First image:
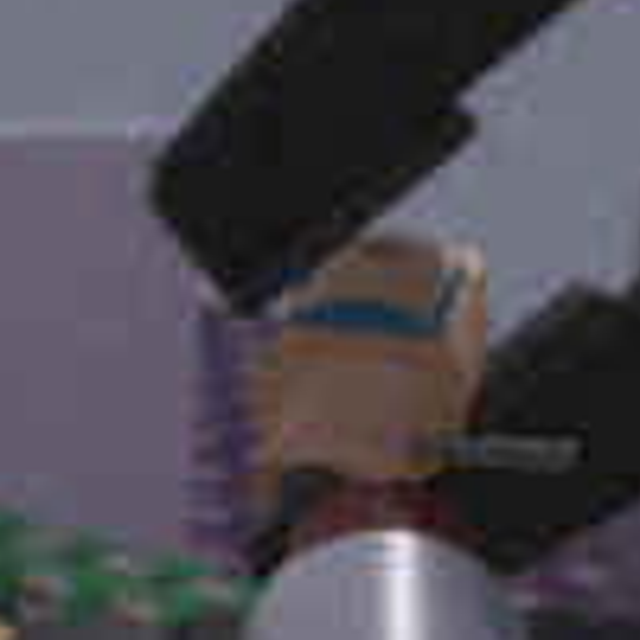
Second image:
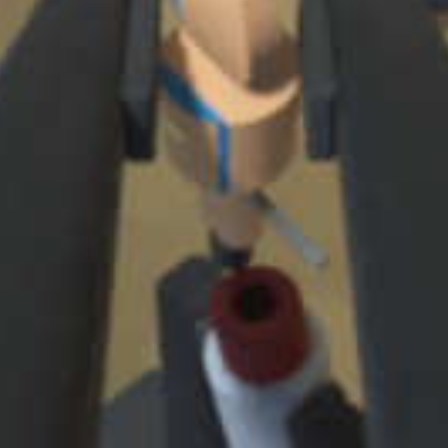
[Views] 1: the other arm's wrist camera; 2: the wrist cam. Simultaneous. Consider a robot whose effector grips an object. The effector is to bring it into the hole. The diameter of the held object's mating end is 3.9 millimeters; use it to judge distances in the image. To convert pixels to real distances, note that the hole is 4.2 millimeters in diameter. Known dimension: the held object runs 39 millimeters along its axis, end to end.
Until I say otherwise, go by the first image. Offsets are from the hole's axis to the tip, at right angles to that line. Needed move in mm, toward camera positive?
1 mm
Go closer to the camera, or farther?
Closer.
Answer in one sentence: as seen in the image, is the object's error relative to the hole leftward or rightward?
Its error is leftward.
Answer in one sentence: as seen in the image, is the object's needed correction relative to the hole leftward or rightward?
Its needed correction is rightward.
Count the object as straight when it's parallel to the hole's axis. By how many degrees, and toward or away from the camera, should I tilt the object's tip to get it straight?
2 degrees, away from the camera.
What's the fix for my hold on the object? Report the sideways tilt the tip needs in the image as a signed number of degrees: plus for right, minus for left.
9°
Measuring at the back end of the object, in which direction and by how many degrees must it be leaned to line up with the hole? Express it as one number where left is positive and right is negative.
+9°
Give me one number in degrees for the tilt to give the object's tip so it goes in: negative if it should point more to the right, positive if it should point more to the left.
-9°
